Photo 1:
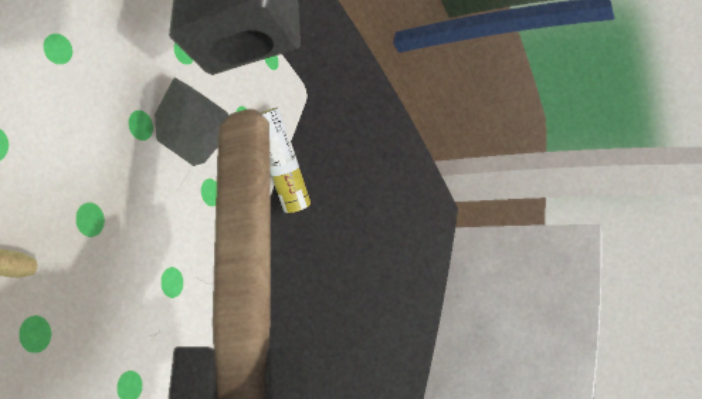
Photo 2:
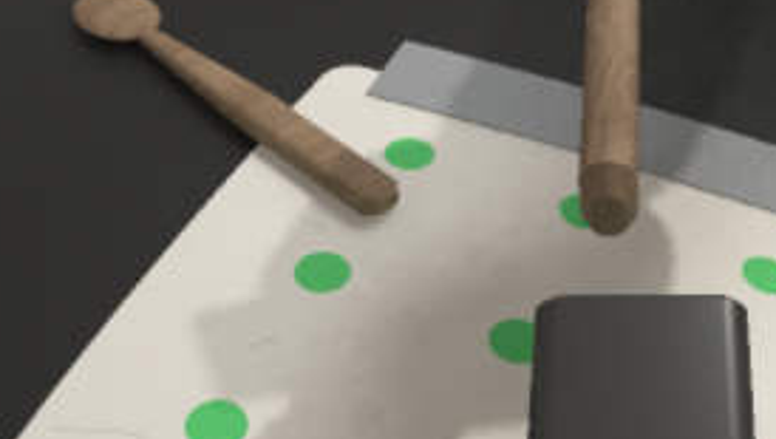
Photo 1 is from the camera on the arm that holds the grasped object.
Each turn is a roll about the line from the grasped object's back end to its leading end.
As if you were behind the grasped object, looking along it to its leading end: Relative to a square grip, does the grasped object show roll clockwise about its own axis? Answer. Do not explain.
no
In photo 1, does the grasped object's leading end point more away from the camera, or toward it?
away
